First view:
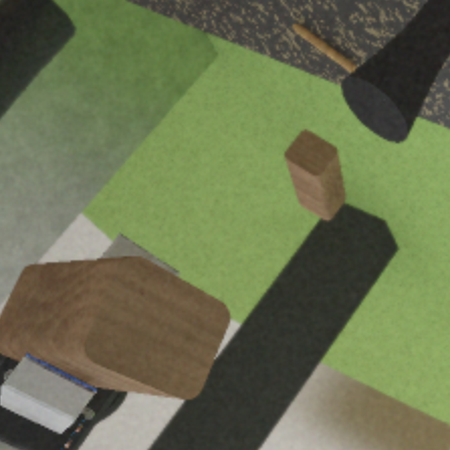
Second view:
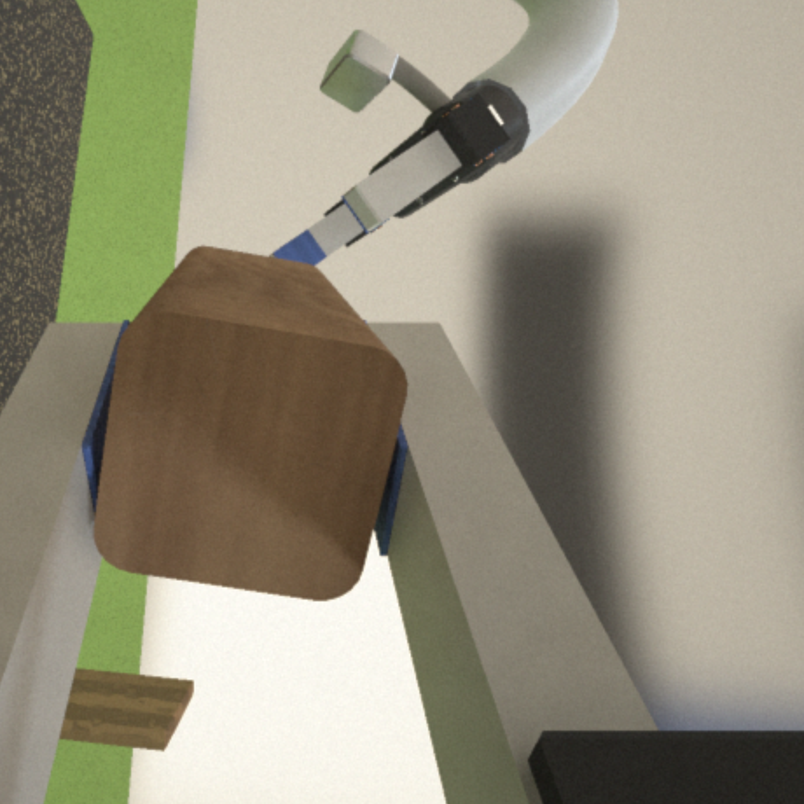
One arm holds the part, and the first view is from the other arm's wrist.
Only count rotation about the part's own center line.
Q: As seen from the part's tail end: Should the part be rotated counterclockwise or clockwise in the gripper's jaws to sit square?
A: counterclockwise

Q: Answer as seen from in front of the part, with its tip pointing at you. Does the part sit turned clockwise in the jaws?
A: no

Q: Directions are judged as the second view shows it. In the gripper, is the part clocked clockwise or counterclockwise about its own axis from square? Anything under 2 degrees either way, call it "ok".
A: clockwise

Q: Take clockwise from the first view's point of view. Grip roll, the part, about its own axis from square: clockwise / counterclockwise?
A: counterclockwise
